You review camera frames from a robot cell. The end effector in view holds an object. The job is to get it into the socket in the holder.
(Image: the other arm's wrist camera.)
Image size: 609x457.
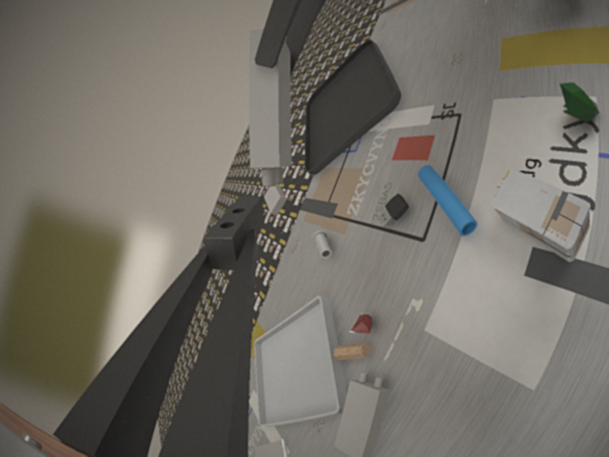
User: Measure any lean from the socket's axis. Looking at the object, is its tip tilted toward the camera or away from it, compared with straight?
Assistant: toward
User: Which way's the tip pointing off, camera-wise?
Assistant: Toward the camera.
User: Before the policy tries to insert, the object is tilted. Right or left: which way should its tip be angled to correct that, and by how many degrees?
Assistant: Right, 5 degrees
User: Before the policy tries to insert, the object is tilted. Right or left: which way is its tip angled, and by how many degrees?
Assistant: Left, 5 degrees
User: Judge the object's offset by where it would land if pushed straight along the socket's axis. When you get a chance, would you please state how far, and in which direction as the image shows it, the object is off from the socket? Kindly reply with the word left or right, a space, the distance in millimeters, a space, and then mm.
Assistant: right 21.0 mm
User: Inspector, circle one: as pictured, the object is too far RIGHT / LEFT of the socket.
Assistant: Right
